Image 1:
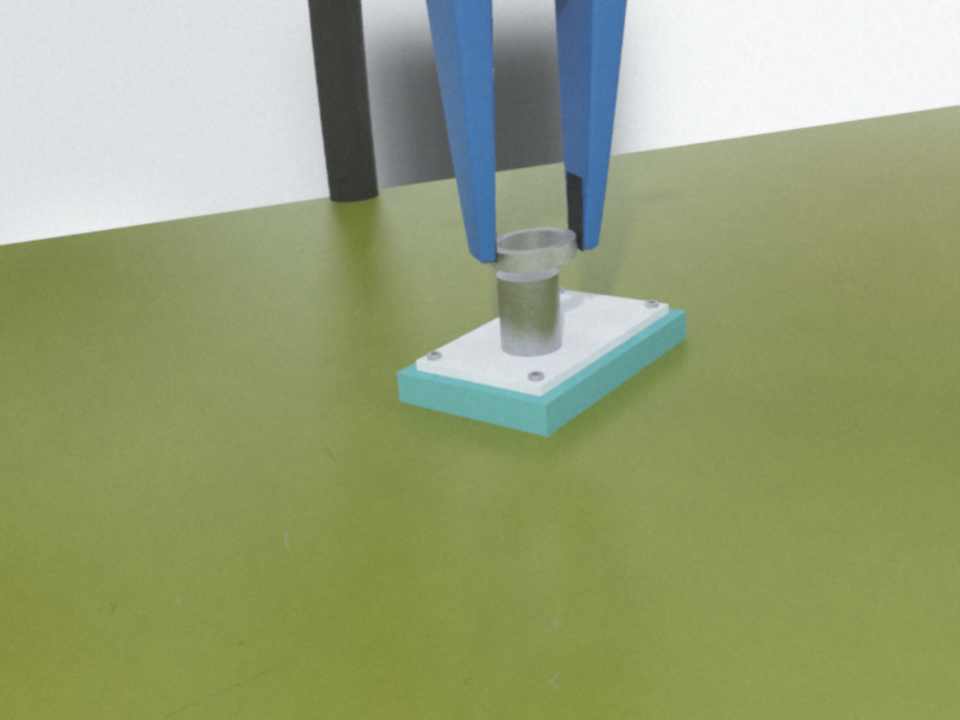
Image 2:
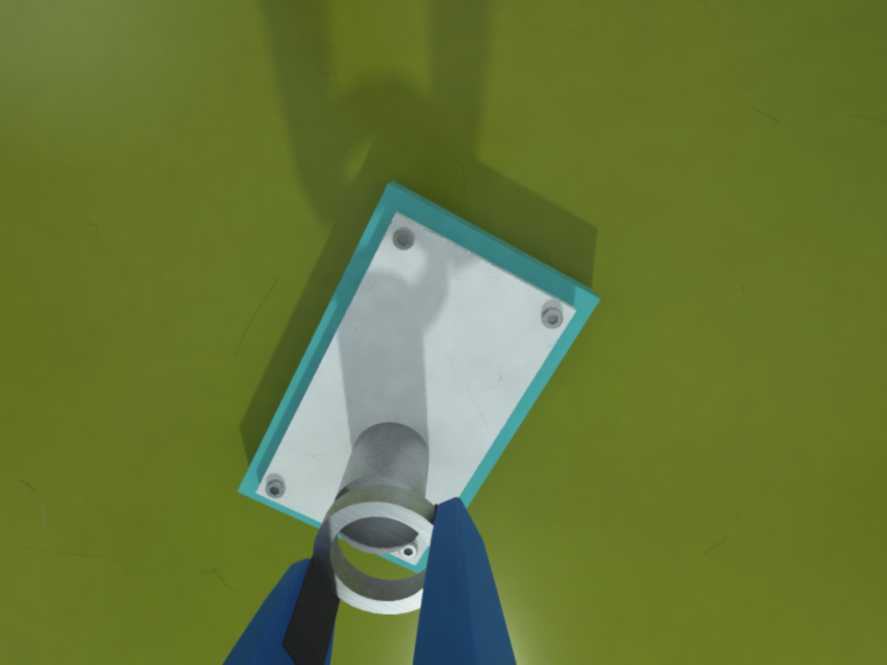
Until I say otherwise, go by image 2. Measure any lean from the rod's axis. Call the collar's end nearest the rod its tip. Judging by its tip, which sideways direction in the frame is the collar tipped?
Right
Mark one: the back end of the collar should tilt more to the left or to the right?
right
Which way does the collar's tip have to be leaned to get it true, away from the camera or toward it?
Away
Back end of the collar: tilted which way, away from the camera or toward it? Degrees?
Away from the camera, 2.6°
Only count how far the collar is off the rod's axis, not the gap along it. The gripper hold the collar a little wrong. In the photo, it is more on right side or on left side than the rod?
Right side
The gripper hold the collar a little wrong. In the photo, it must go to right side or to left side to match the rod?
Left side
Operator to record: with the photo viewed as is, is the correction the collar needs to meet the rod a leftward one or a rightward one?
Leftward
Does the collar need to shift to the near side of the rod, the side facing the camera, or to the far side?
near
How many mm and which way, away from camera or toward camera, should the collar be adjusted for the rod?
2 mm toward the camera.
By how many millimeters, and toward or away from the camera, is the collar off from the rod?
2 mm away from the camera.
